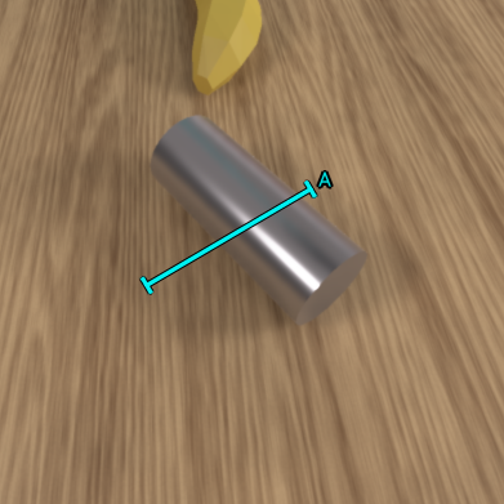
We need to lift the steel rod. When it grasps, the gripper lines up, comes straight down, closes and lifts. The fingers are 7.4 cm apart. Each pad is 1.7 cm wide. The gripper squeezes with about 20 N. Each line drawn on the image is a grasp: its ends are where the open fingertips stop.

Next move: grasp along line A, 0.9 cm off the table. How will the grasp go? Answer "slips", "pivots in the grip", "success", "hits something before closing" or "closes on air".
success
